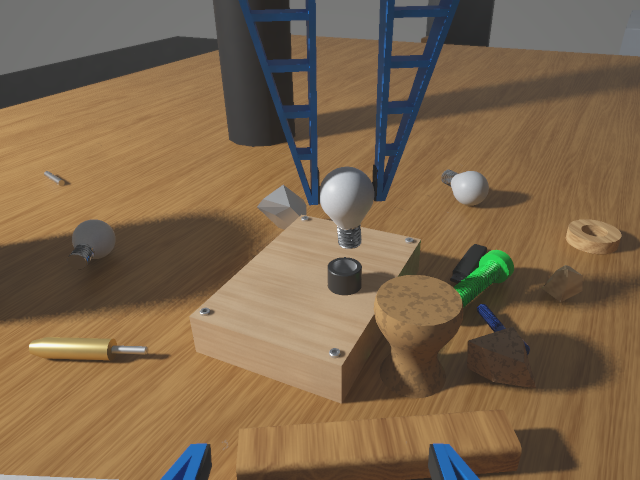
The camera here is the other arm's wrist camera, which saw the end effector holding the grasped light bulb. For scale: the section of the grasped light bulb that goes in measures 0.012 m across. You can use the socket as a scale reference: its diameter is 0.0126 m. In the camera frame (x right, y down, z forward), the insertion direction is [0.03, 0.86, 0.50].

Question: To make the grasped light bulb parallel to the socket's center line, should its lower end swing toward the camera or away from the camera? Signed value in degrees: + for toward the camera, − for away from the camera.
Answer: 2
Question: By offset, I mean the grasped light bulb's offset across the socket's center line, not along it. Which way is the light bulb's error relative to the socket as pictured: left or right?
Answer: Right
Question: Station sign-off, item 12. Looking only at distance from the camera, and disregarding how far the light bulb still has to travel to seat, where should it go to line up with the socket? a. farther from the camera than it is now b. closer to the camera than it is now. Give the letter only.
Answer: b
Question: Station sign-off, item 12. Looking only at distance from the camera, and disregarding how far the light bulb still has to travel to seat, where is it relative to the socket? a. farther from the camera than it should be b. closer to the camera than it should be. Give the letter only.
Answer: a
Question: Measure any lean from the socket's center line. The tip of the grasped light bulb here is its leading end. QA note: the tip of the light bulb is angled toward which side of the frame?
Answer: Right
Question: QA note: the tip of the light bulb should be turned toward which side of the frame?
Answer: Left
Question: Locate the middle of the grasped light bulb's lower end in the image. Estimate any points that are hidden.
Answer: [350, 243]
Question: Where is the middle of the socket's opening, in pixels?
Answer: [344, 266]
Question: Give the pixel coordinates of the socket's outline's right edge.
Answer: [356, 266]
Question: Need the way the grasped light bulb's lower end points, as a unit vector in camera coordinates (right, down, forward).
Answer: [0.09, 0.84, 0.53]
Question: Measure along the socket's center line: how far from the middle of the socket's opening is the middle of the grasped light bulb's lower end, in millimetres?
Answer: 12.4 mm
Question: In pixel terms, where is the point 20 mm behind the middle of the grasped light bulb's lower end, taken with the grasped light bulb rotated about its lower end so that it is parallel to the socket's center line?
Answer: [350, 207]
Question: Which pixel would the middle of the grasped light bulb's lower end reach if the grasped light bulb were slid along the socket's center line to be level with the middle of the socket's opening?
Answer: [349, 263]
